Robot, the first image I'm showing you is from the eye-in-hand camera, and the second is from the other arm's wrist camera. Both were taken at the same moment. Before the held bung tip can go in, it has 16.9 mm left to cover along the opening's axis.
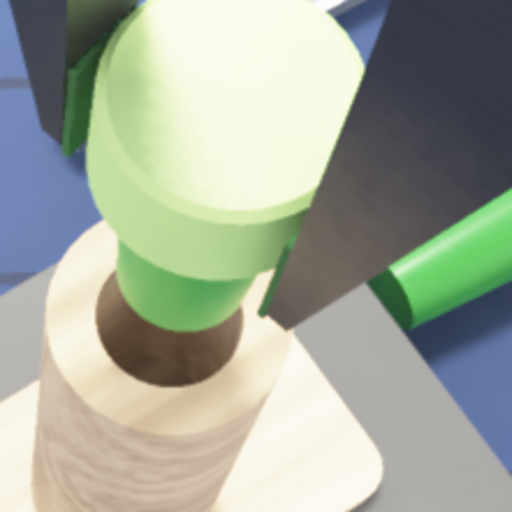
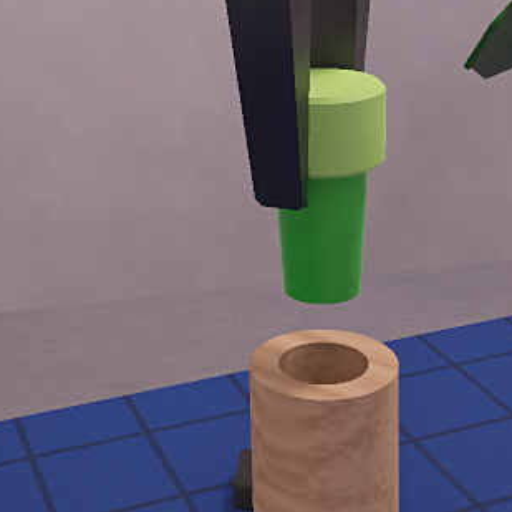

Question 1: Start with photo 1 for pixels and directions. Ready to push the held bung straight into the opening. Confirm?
Yes. It's lined up and straight, so guide it straight in.

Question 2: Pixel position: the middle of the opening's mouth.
[169, 317]

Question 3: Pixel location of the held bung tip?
[183, 268]

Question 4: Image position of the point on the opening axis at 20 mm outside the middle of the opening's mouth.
[186, 257]

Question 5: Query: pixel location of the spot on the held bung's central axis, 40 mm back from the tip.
[228, 112]

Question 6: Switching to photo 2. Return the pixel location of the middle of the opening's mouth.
[323, 362]

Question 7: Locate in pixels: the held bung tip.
[322, 288]

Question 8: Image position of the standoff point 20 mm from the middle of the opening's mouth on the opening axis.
[322, 274]

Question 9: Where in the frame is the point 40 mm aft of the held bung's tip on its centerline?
[319, 101]

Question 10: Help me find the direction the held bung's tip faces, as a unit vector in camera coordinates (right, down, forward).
[0.03, 0.97, 0.23]

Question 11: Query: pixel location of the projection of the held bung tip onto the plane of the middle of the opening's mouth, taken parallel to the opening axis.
[323, 362]

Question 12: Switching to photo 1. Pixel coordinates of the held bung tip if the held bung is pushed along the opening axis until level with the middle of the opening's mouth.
[169, 318]
